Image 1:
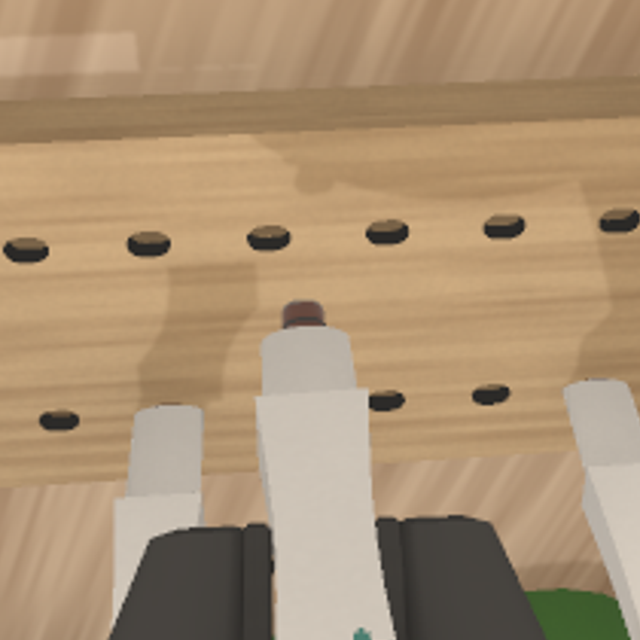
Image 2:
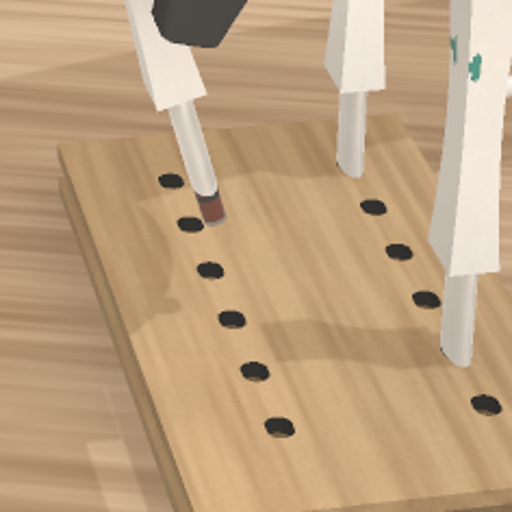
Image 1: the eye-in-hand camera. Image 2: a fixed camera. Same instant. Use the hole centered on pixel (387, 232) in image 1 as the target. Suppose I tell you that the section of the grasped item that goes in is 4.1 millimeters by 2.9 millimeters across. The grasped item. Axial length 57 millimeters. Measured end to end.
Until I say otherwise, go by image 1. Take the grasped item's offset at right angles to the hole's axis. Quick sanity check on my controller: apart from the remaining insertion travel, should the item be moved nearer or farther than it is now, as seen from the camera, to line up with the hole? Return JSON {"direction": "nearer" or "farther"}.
{"direction": "farther"}
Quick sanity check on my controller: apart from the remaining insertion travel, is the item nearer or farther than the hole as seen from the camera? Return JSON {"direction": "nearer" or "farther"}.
{"direction": "nearer"}
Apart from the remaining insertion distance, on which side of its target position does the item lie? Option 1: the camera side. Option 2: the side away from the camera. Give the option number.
1
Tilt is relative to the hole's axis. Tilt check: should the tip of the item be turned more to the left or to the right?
right
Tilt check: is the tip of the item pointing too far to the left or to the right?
left
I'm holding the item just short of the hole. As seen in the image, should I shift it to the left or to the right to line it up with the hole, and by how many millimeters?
To the right, 9.2 mm
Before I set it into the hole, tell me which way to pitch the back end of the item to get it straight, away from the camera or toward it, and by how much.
Away from the camera by 16°
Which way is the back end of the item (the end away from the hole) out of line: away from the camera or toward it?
Toward it
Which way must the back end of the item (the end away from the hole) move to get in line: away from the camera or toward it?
Away from the camera
